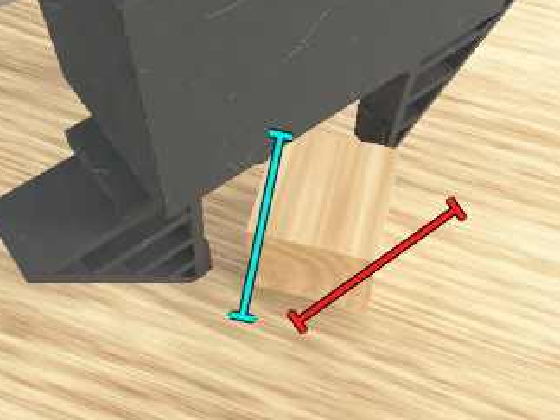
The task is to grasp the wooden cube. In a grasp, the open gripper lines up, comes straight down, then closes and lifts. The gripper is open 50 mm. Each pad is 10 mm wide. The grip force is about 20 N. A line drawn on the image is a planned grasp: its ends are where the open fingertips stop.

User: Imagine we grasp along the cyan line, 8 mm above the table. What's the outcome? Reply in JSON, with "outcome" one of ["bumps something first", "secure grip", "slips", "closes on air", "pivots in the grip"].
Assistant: {"outcome": "secure grip"}
